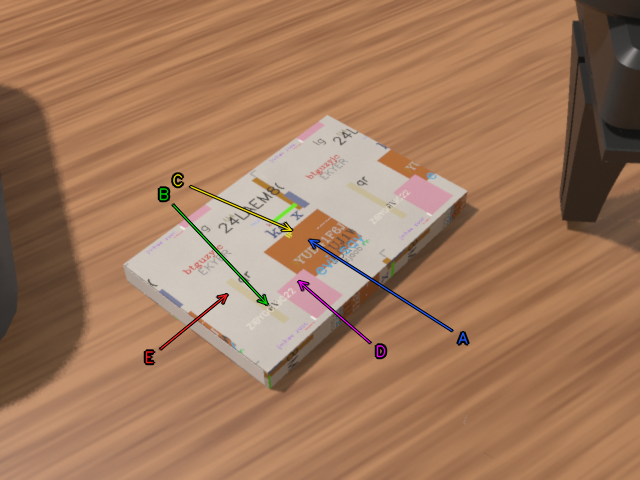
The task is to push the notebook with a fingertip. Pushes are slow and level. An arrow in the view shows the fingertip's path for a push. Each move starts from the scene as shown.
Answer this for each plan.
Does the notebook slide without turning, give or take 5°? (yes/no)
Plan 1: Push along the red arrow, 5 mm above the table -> yes
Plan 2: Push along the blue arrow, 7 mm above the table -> yes
